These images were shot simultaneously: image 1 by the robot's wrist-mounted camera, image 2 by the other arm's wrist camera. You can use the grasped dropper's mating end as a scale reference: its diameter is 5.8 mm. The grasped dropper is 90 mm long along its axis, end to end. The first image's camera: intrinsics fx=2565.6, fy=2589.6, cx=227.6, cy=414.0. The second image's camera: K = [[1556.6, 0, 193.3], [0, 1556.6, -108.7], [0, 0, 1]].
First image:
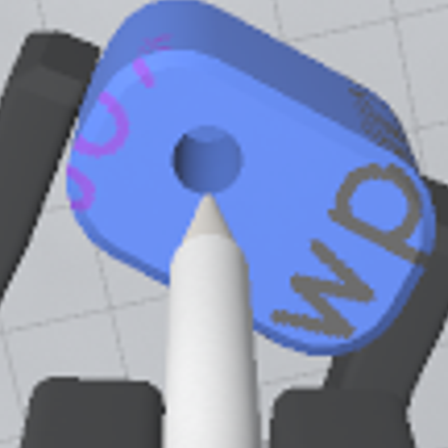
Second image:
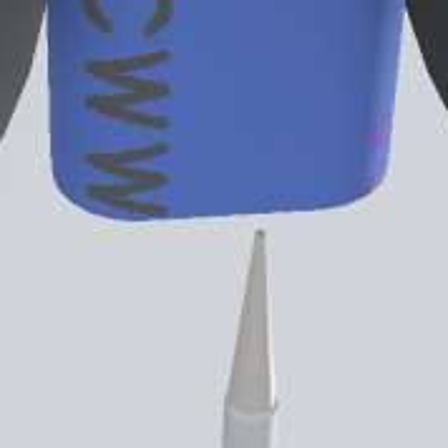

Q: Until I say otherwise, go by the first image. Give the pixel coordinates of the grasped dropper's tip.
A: [208, 201]

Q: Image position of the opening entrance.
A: [207, 160]

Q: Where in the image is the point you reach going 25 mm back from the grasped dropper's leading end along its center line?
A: [209, 270]

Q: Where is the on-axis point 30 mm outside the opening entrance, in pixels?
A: [208, 236]

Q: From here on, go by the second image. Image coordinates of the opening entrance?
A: [269, 142]

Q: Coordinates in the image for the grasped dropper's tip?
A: [260, 233]

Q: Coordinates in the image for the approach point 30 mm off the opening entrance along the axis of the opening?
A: [257, 348]

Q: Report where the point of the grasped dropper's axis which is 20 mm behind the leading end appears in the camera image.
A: [253, 365]

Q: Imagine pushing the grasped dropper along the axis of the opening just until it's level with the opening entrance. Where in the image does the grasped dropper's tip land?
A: [265, 148]

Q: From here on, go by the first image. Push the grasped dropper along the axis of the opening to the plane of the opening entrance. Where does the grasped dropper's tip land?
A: [207, 173]
